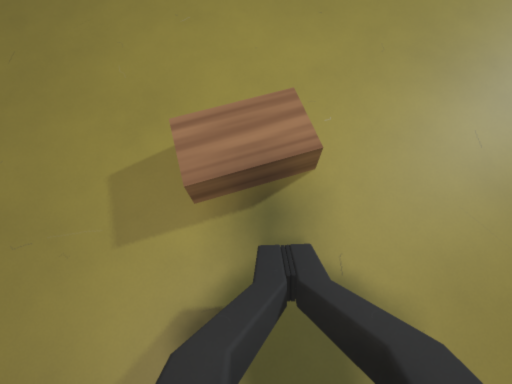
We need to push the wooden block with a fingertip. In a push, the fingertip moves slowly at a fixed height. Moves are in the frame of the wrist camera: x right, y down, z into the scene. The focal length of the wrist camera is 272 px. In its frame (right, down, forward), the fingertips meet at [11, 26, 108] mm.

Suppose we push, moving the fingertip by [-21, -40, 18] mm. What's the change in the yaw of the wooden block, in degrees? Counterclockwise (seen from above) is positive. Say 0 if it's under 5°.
-16

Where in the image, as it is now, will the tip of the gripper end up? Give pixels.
[234, 160]

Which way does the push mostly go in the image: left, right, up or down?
up

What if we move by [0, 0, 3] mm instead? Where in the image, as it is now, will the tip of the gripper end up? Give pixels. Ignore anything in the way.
[283, 254]

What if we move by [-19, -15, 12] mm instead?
[238, 216]
